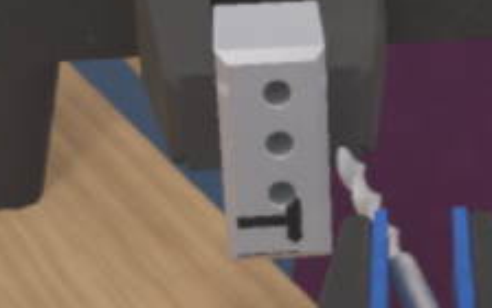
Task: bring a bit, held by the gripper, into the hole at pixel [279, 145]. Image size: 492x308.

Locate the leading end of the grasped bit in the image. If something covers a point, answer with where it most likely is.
(345, 157)

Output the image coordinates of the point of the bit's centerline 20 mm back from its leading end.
(382, 230)

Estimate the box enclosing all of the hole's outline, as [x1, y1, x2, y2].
[265, 132, 293, 157]

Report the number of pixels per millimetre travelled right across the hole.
7.5

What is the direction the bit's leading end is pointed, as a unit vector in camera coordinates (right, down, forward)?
[-0.25, -0.41, 0.88]

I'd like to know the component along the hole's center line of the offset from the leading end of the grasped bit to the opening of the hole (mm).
2.7

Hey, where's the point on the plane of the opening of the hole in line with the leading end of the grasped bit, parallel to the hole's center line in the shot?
(344, 148)

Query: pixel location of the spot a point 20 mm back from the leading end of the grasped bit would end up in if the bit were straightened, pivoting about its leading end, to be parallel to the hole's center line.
(359, 231)

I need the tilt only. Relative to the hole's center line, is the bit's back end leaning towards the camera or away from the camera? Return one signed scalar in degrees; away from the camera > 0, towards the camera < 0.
1

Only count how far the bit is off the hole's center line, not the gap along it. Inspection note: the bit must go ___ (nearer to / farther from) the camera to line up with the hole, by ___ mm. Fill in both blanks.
Nearer to, 1.9 mm

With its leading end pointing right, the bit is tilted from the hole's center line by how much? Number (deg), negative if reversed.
-8

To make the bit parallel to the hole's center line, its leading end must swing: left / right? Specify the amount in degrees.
8° right
